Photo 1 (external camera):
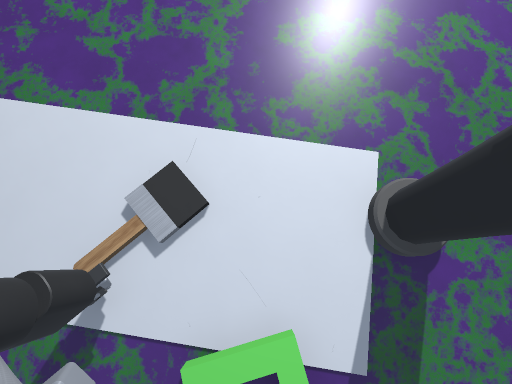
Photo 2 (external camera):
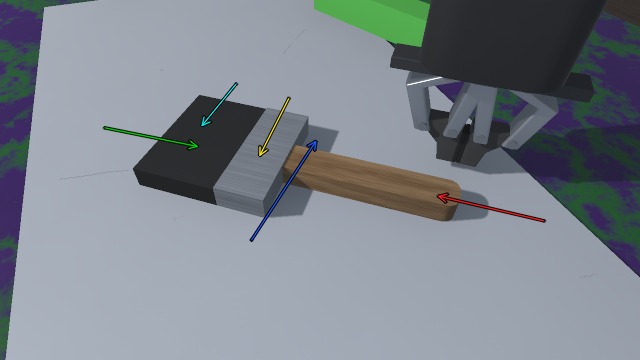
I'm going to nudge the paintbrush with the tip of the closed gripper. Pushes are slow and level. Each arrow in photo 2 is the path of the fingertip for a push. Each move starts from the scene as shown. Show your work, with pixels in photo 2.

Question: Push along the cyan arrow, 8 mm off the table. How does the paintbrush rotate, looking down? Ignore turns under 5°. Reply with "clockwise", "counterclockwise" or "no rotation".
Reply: Center of mass: (270, 159)
Path: (236, 83) to (202, 125)
Looking along the push, its line passes 48 mm right of the center of mass.
Pushing on the right turns it counterclockwise.
Answer: counterclockwise

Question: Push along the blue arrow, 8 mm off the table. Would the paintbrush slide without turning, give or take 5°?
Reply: Center of mass: (270, 159)
Path: (251, 240) to (315, 141)
Looking along the push, its line passes 18 mm right of the center of mass.
Pushing on the right turns it counterclockwise.
Answer: No.
